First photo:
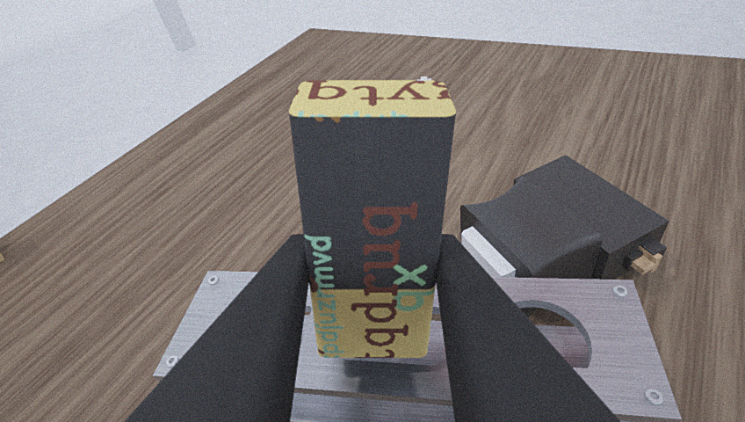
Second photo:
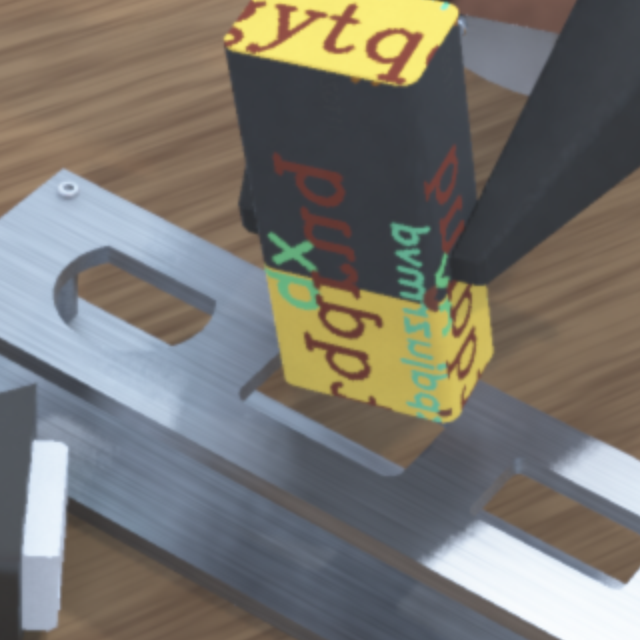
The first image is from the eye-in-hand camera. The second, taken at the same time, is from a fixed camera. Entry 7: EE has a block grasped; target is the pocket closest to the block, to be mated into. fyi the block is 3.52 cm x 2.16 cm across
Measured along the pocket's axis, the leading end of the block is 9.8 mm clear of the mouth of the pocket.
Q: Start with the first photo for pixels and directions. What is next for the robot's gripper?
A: Tilt the block's upper end 10.3° left and 5.8° to the near side, pivoting on its tip. Roll it 9.1° clockwise, as seen from its upper end. Move the block 6.8 mm right and 3.2 mm to the far side. Then guide it straight in.
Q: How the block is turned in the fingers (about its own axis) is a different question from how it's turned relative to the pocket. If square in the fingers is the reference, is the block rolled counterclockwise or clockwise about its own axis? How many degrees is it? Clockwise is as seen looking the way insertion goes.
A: 0.0°
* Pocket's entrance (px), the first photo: [393, 332]
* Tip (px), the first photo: [372, 330]
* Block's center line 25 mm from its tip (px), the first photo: [372, 276]
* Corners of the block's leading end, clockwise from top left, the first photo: [322, 306], [422, 306], [428, 358], [316, 358]
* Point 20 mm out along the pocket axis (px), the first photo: [385, 299]
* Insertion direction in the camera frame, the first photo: [0.16, 0.72, 0.68]
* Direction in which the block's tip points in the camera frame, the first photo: [0.00, 0.82, 0.58]
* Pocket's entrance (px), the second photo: [345, 405]
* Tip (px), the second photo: [389, 364]
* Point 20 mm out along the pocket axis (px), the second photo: [354, 326]
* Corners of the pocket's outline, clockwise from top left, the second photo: [231, 396], [299, 333], [458, 415], [393, 481]
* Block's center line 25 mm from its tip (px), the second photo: [375, 268]
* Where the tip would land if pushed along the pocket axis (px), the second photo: [383, 402]
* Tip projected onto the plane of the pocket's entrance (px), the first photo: [376, 345]
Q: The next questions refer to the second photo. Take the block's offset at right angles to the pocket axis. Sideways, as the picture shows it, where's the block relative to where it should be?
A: Too far right
